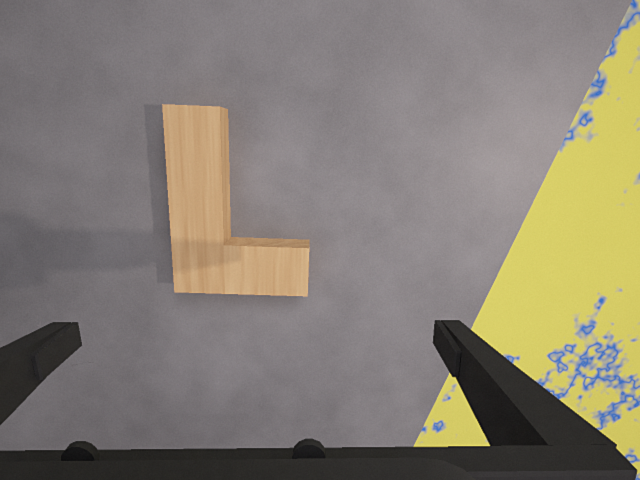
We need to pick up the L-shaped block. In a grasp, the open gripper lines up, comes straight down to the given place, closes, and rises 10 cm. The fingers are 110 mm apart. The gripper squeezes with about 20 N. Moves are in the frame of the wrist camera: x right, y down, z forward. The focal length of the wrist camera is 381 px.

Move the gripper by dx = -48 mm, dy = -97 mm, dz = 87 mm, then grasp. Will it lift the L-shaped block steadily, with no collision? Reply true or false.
true

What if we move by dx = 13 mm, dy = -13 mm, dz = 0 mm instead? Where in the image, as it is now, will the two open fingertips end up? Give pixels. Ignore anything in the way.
(124, 291) and (475, 290)

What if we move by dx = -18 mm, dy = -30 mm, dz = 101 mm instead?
(159, 239) and (350, 238)

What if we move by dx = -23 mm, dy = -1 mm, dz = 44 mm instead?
(91, 304) and (348, 303)

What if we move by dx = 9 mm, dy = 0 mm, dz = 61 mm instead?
(182, 301) and (414, 300)

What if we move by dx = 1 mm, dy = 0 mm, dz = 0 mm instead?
(85, 333) and (437, 331)

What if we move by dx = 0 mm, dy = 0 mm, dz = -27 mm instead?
(10, 360) and (466, 357)
